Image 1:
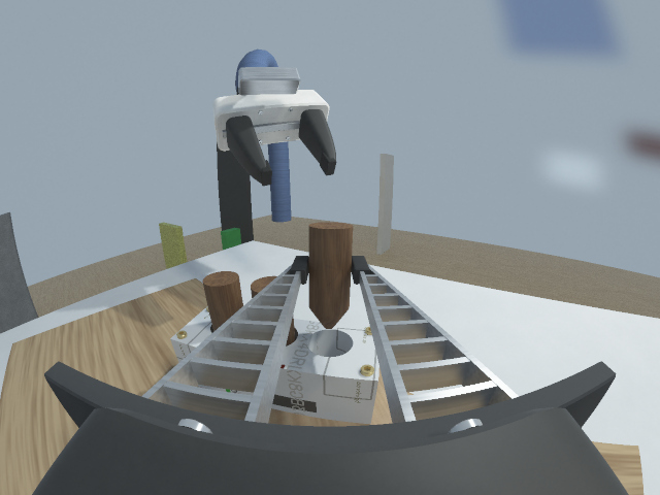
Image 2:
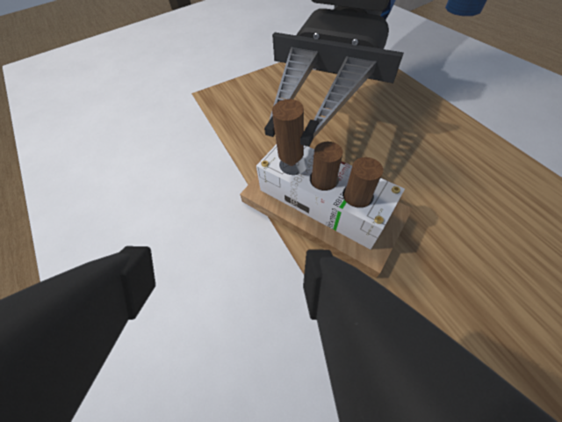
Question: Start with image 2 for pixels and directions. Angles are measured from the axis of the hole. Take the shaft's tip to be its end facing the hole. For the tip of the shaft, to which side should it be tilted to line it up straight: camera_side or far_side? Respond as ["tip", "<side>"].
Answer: ["tip", "camera_side"]
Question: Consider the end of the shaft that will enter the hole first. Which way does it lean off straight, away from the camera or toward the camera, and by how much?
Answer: Away from the camera, 2°
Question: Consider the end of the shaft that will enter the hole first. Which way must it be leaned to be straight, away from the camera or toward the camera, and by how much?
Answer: Toward the camera, 2°
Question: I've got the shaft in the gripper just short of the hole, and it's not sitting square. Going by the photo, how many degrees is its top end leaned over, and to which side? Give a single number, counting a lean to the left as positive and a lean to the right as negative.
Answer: 2°
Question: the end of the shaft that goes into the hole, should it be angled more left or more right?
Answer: left
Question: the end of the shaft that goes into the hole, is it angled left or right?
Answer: right
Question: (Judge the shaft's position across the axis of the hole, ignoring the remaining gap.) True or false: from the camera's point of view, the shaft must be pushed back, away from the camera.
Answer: True
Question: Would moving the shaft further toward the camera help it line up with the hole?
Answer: No
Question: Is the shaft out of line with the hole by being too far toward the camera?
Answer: Yes
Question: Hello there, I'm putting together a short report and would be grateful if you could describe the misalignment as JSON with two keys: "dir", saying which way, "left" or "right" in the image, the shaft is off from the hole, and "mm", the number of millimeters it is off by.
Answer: {"dir": "left", "mm": 1}
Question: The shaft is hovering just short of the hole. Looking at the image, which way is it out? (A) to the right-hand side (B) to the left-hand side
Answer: B
